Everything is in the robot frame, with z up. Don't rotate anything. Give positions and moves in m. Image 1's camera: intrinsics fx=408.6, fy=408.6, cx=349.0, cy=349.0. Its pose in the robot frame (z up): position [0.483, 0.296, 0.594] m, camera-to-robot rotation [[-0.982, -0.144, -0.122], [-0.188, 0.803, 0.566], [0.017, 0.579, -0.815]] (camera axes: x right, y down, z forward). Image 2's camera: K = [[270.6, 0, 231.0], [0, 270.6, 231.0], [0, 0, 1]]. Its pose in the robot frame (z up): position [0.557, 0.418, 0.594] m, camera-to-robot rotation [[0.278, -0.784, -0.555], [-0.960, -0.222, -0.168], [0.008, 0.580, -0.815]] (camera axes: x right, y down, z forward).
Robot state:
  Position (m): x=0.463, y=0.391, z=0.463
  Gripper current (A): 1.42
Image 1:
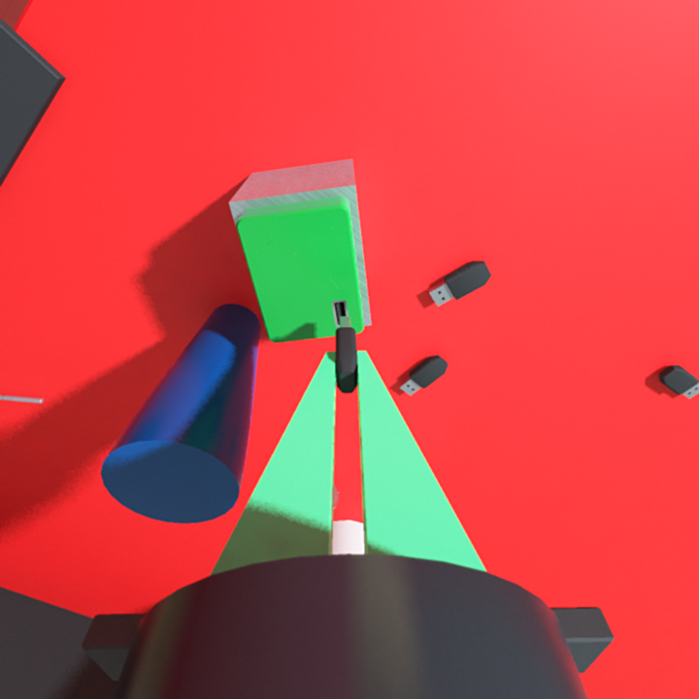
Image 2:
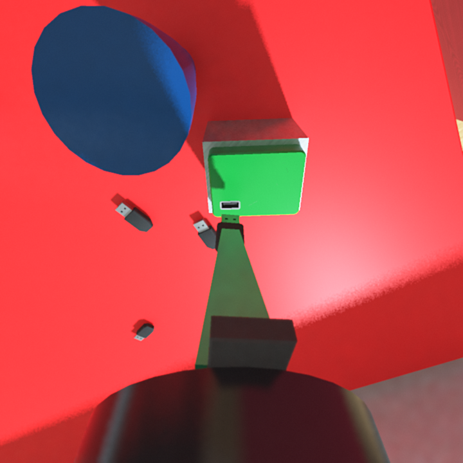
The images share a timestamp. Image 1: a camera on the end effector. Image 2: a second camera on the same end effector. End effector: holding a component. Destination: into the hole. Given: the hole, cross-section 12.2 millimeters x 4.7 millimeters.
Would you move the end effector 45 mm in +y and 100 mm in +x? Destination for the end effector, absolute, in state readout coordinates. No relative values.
x=0.563, y=0.436, z=0.463
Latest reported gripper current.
1.42 A
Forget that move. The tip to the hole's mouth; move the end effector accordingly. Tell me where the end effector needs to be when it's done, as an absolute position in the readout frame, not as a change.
x=0.465, y=0.392, z=0.450
